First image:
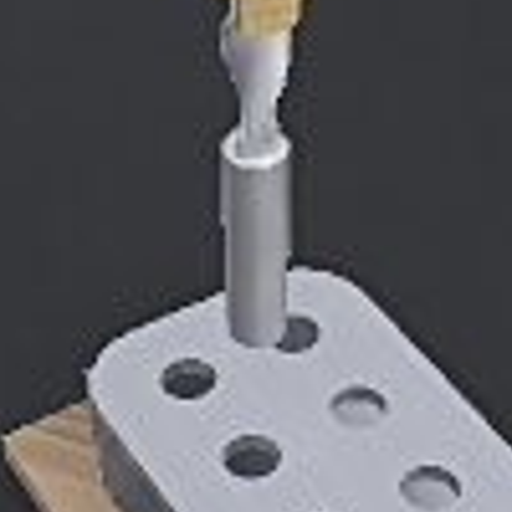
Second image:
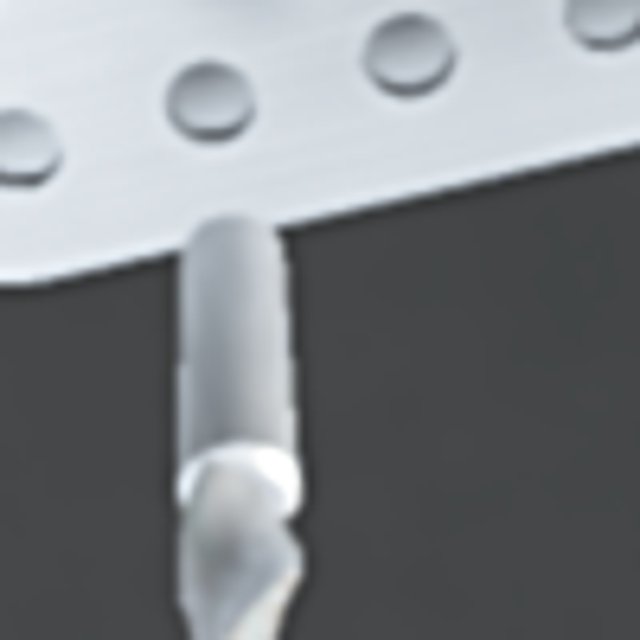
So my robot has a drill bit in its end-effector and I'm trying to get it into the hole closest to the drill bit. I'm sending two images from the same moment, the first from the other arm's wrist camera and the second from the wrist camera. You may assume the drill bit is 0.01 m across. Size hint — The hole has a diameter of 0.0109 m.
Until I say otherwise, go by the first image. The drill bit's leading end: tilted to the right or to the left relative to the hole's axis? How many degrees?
0.4° left
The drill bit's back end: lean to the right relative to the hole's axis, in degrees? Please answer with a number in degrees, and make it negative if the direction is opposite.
0.4
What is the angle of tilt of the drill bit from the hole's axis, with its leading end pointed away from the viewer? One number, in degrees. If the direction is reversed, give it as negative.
1.0
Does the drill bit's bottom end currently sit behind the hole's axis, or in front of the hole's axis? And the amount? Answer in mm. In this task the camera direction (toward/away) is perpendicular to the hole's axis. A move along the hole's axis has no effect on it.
2 mm in front
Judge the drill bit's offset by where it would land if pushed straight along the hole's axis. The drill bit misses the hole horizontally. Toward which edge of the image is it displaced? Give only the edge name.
right
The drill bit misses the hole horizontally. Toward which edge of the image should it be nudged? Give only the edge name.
left
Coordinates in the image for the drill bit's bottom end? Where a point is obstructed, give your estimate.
(257, 330)
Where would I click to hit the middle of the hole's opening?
(251, 456)
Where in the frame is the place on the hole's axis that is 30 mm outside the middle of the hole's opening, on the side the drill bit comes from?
(248, 338)
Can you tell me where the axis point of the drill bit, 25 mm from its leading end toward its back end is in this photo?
(256, 218)
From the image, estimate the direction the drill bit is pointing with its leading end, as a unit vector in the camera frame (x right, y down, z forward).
[-0.02, 0.59, 0.81]
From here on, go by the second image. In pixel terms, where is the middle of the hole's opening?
(210, 103)
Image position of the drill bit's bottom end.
(232, 252)
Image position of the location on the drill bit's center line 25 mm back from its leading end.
(236, 395)
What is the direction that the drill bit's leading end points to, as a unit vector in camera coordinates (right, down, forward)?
[-0.02, -0.51, 0.86]
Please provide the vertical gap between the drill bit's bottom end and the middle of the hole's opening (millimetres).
34
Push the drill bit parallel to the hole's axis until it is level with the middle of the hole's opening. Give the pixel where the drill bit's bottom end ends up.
(234, 97)
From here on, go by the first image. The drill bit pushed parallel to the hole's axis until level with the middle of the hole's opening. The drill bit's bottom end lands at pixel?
(259, 466)
